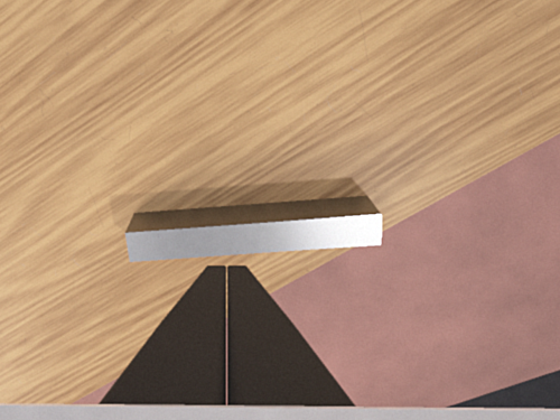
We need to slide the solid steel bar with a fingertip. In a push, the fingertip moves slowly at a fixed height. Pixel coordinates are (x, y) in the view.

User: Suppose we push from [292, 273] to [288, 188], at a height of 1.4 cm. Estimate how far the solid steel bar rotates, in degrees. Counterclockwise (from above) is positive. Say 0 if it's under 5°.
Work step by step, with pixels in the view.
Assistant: In the view, it goes mostly up.
The center of mass is at [251, 227].
The push's line passes right of the center of mass.
Pushing up, right of the center of mass, turns it counterclockwise.
Answer: 30
